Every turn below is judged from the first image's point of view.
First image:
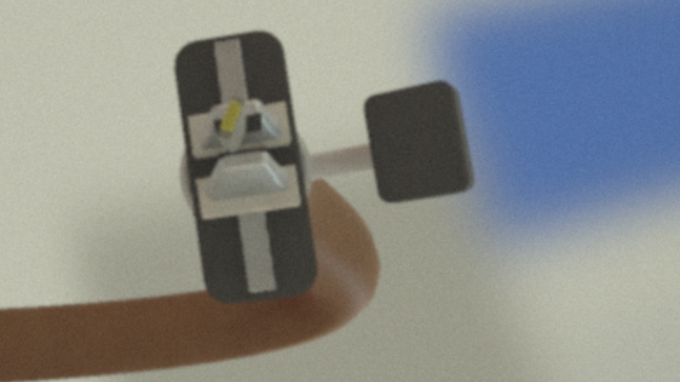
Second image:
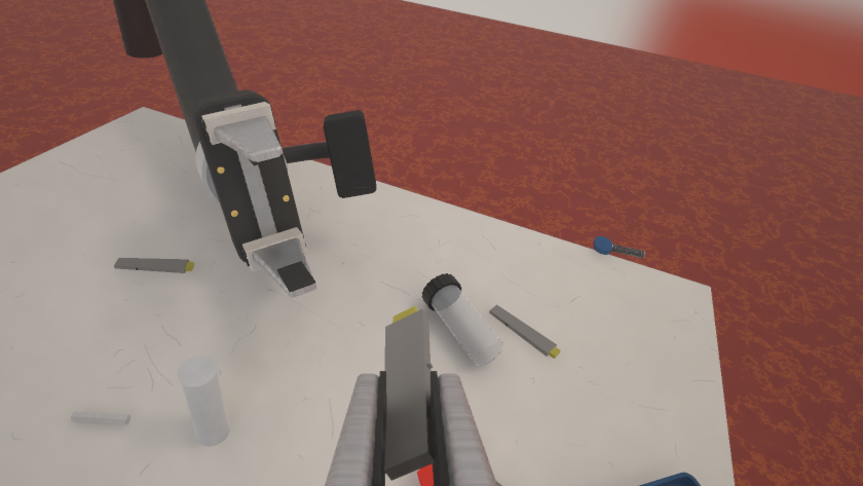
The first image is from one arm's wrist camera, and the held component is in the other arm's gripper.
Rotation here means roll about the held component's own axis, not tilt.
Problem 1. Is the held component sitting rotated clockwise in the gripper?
yes
